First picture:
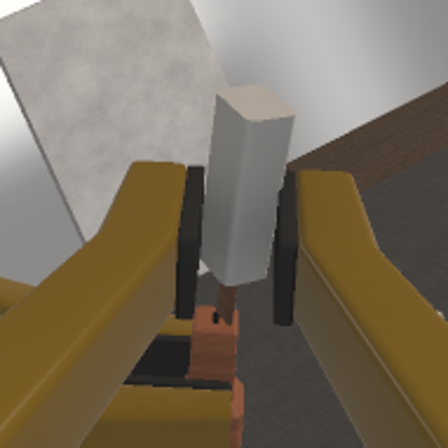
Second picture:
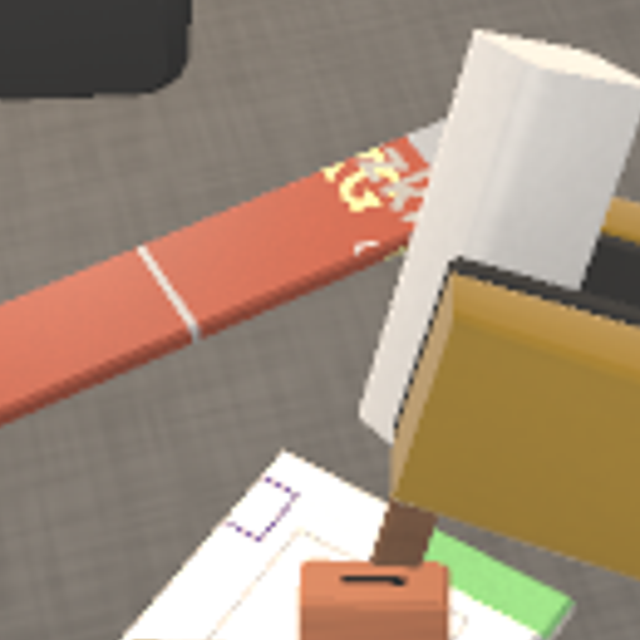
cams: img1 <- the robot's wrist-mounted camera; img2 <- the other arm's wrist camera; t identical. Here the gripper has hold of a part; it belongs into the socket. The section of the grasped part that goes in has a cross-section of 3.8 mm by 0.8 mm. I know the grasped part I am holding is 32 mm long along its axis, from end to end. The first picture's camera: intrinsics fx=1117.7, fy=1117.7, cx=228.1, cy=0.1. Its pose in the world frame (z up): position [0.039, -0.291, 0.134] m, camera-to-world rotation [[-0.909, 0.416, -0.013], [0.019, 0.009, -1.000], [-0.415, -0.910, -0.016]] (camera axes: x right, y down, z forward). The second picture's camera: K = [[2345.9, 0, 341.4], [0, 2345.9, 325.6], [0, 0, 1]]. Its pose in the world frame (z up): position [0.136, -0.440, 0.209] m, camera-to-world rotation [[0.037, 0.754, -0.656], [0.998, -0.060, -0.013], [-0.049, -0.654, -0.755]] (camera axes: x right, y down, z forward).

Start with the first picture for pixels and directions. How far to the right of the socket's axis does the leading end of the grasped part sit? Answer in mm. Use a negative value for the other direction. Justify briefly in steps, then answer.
Tip at [223, 317], socket at [216, 317]
Gap along the axis ≈ 0.6 mm
Pushed straight in, it lands at [223, 321]
Its miss has a component of 7.8 px to the right
Scale that way ≈ 7.51 px/mm
Offset = 7.8 / 7.51 = 1.0 mm
So: 1.0
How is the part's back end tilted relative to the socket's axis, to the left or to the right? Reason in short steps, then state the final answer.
Tip at [223, 317]
30 mm back along its center line: [253, 115]
If it were straight, that would be at [240, 94]
The difference has a component of 14.5 px to the right
At about 7.9 px/mm, that's 14.5 / 7.9 = 1.8 mm
Its back end leans asin(1.8 / 30) = 3° that way, so its tip points to the left
So: Right
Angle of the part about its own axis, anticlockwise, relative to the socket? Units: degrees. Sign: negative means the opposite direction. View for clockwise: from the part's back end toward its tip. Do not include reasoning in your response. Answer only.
32
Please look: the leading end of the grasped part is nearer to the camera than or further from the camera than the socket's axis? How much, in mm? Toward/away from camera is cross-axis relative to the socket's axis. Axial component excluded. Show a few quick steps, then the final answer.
The first picture: tip at [223, 317], socket at [216, 317]
The second picture: tip at [395, 564], socket at [374, 580]
Let g be the gap along the axis, d the offset away from the first picture's camera, and s the offset to the right in the first picture
s ≈ 1.0 mm
In the first picture it looks 0.1 mm out along the axis: 0.94 g + 0.35 d = 0.1
In the second picture it looks 1.2 mm across the axis (right is positive): -1.0 d = 1.2
Solving: g = 0.6 mm, d = -1.2 mm
So: 1.2 mm nearer
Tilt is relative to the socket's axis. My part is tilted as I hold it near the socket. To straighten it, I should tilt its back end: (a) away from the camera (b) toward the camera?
a
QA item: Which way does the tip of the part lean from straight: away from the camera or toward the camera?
The tip leans 16° away from the camera.
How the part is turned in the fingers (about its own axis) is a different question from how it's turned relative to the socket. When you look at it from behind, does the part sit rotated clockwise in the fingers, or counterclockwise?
counterclockwise
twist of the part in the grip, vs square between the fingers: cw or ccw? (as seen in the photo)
ccw
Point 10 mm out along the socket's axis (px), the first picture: [221, 244]
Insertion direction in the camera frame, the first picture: [-0.07, 0.99, 0.08]
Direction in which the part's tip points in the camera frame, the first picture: [-0.12, 0.93, 0.35]
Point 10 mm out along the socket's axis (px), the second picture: [378, 425]
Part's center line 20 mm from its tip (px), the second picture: [498, 255]
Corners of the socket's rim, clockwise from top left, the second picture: [341, 575], [408, 577], [408, 585], [341, 583]
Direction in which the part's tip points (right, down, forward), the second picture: [-0.29, 0.91, 0.28]
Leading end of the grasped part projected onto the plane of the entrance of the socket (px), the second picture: [395, 572]
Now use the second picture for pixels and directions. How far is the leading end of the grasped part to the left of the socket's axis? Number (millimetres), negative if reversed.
-1.2
